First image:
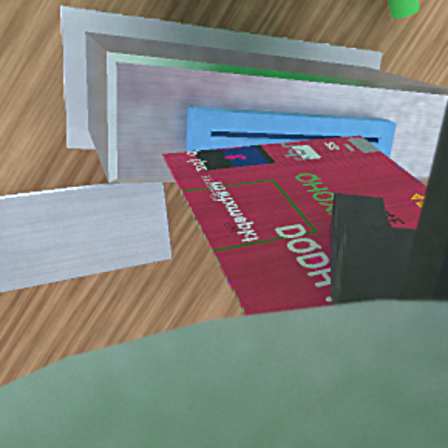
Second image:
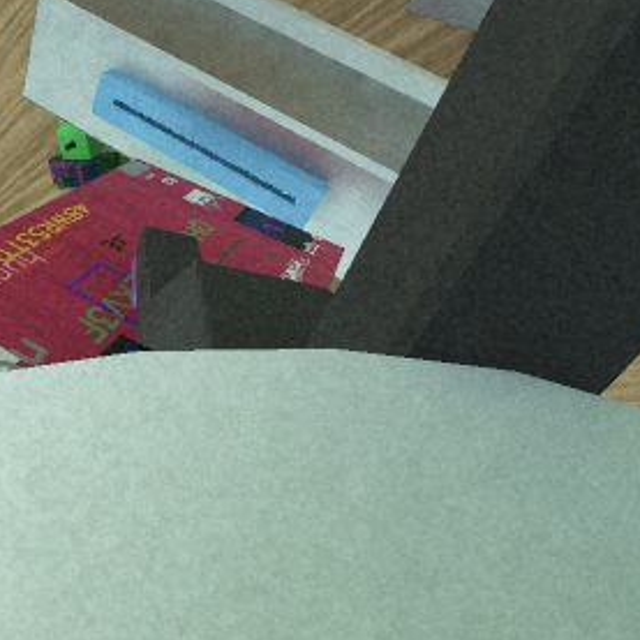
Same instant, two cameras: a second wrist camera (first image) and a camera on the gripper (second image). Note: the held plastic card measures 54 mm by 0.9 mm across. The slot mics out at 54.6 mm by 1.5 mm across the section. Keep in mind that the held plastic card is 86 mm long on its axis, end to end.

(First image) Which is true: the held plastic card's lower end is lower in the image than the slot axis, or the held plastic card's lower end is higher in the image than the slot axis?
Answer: Higher
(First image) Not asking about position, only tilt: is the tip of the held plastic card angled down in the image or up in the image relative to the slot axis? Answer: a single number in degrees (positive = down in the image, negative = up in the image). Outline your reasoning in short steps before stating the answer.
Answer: Tip at [270, 145]
30 mm back along its center line: [321, 200]
If it were straight, that would be at [323, 182]
The difference has a component of 18.4 px down in the image
At about 4.35 px/mm, that's 18.4 / 4.35 = 4.2 mm
Its rear end leans asin(4.2 / 30) = 8° that way, so its tip points up in the image
Answer: -8
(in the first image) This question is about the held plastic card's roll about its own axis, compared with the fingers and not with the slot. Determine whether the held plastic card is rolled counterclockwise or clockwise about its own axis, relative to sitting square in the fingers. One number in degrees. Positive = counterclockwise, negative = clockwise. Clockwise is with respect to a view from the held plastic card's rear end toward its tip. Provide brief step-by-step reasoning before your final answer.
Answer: Across its tip, its midline runs from [168, 154] to [355, 136]
Square in the fingers, that would run from [168, 154] to [355, 136]
So it's rolled about 0°
Answer: 0
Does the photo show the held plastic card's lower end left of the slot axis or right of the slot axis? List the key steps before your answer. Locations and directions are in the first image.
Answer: Tip at [270, 145], slot at [303, 137]
Gap along the axis ≈ 12.4 mm
Pushed straight in, it lands at [253, 133]
Its miss has a component of 50.2 px left
Scale that way ≈ 3.27 px/mm
Offset = 50.2 / 3.27 = 15.4 mm
Answer: Left
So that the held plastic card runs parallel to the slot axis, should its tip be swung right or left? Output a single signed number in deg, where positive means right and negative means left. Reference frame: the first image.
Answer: -1
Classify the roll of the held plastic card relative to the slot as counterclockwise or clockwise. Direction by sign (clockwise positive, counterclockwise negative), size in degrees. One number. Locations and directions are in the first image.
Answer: -7
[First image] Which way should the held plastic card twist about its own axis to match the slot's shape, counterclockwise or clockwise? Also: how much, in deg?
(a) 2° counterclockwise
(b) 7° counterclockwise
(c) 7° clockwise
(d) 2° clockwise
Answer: c
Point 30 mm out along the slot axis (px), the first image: [355, 168]
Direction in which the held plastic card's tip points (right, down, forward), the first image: [-0.46, -0.52, 0.72]
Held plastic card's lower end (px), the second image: [234, 202]
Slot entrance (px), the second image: [199, 150]
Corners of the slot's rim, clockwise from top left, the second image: [115, 100], [292, 198], [289, 203], [114, 105]
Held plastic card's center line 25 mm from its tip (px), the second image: [197, 237]
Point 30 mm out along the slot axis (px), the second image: [145, 196]
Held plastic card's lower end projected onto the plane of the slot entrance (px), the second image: [251, 182]
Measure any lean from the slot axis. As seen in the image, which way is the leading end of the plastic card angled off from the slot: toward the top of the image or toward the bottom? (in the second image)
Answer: bottom
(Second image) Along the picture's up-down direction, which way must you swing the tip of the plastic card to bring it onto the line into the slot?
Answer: Upward
